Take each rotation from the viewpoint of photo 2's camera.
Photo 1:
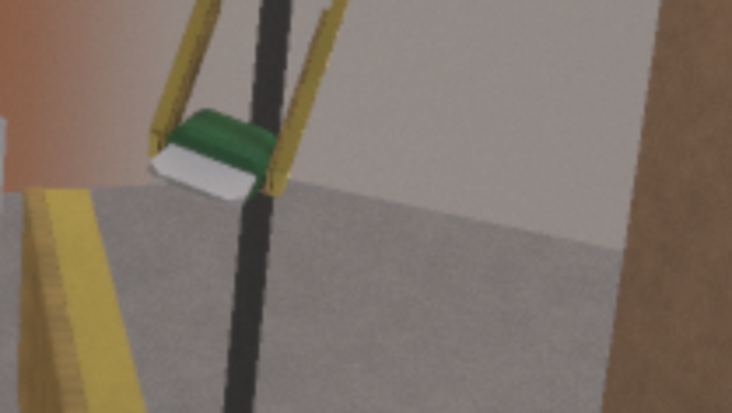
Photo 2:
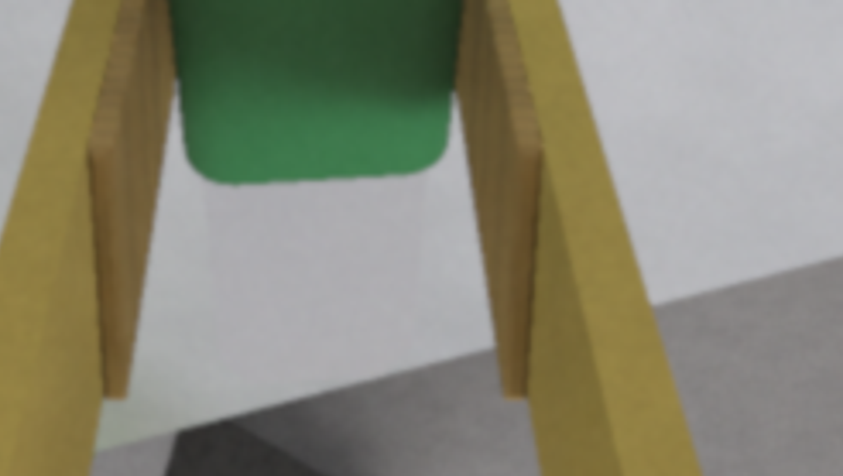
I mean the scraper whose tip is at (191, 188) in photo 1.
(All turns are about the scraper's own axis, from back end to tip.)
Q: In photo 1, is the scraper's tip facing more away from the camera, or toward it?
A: toward
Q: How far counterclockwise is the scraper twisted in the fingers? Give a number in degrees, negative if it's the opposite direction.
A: 4
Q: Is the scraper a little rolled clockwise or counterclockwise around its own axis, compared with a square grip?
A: counterclockwise
